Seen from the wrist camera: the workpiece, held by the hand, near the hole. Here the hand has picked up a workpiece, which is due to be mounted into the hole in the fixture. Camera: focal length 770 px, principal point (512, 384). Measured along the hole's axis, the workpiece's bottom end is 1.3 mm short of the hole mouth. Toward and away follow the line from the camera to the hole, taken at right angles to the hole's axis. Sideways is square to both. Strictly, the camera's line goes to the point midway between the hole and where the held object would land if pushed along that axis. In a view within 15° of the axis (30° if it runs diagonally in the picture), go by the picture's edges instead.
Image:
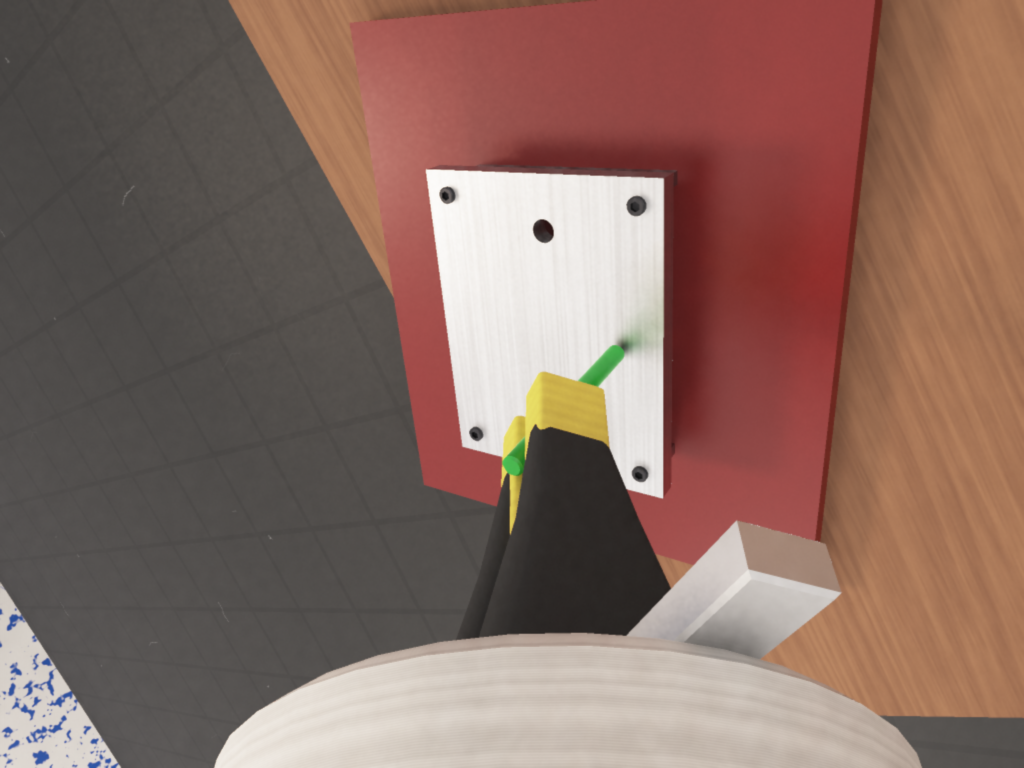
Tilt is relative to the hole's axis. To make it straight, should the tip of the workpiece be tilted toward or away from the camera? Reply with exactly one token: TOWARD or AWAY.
TOWARD
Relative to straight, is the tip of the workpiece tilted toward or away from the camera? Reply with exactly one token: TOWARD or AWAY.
AWAY
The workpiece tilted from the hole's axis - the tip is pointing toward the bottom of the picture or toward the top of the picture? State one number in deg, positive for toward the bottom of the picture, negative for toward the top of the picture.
-3
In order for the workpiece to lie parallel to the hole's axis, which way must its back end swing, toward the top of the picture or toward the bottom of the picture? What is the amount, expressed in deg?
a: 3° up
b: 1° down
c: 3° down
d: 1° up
a
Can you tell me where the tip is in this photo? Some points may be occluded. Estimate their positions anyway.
(616, 352)
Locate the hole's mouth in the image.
(543, 231)
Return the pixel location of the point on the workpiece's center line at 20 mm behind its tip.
(579, 393)
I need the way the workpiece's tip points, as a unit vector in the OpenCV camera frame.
[0.48, -0.44, 0.76]
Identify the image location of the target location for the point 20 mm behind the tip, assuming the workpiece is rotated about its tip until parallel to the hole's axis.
(573, 391)
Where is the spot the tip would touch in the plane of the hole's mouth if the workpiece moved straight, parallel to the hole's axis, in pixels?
(619, 350)
